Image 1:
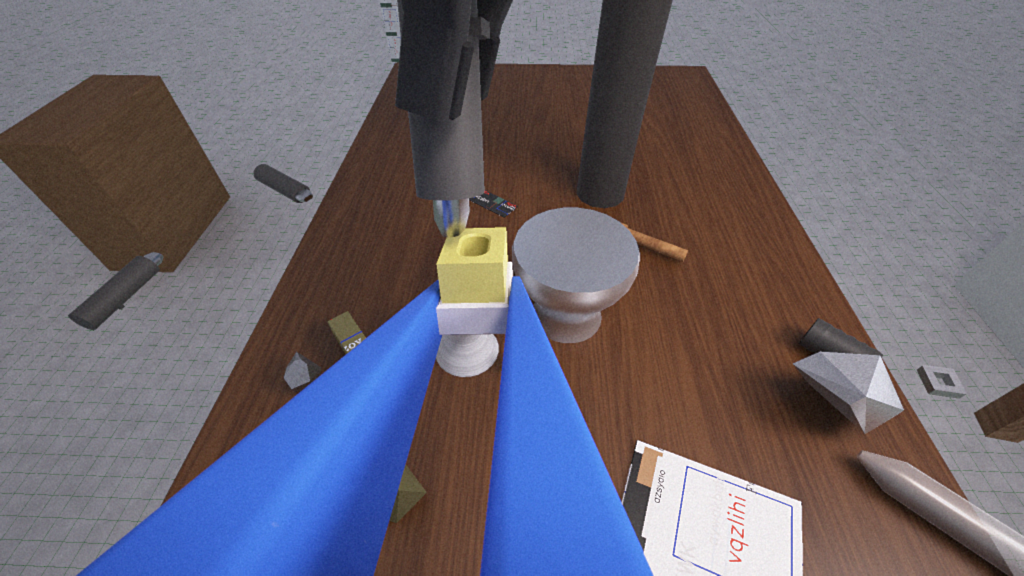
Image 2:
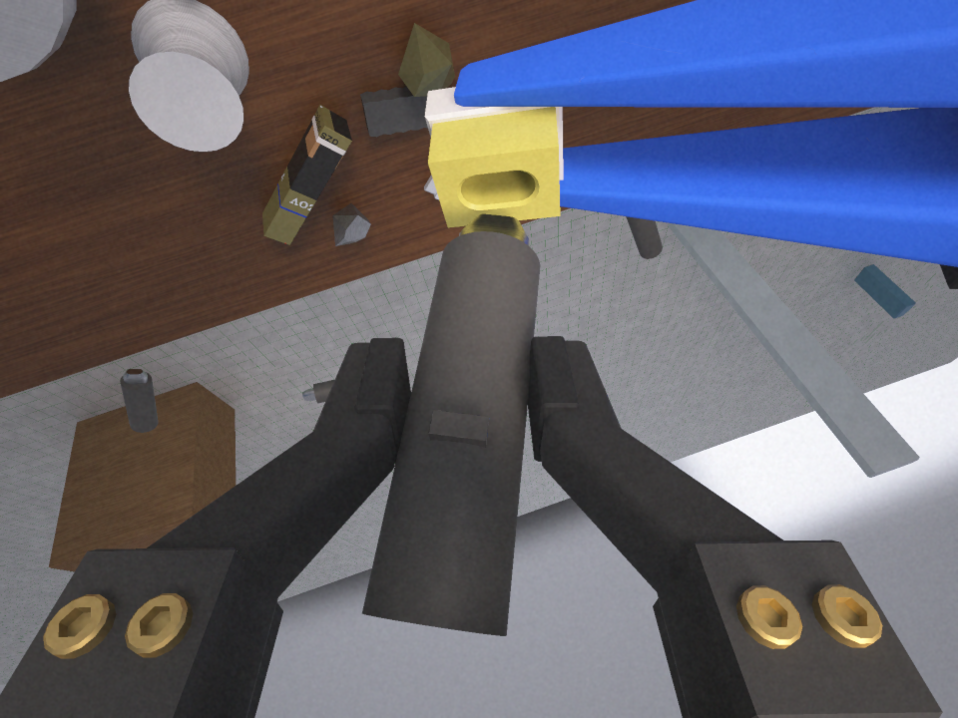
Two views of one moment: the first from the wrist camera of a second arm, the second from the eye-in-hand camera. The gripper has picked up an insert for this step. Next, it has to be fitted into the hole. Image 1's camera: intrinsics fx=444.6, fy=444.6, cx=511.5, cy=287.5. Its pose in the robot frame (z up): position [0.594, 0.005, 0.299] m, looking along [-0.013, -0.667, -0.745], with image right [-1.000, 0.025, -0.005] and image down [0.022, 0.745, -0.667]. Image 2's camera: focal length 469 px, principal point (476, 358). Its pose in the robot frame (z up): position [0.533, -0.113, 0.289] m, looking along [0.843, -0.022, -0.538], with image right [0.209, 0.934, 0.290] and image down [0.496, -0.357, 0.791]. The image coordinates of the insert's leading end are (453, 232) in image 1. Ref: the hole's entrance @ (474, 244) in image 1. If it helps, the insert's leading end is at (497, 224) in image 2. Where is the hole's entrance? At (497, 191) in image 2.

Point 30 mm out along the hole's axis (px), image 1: (466, 144)
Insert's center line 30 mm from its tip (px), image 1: (446, 129)
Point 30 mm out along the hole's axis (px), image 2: (496, 300)
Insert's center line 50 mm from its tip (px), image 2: (465, 426)
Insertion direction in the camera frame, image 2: [0.03, -0.87, 0.48]
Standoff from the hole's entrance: 3.7 mm
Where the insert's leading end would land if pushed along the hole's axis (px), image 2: (497, 212)
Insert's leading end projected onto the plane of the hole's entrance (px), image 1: (454, 243)
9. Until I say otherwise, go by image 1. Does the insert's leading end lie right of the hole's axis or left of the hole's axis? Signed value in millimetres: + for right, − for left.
-6.0
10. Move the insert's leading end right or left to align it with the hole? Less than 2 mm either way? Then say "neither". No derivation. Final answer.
Right
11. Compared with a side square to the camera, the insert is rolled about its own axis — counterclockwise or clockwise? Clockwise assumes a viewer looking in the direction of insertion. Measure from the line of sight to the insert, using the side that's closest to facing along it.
Clockwise
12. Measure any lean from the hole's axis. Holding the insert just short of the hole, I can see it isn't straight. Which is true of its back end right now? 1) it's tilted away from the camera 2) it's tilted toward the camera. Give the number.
1
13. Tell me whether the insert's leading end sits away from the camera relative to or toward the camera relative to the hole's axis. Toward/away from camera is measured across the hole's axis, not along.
Away
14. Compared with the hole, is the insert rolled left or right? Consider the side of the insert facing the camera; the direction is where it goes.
Left
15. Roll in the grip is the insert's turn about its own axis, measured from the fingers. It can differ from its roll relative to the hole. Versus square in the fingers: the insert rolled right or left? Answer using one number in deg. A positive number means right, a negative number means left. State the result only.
0
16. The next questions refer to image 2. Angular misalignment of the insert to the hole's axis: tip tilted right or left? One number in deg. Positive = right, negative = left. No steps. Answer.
6
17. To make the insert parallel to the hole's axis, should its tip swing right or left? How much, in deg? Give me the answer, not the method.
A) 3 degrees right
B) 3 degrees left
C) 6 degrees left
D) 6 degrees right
C
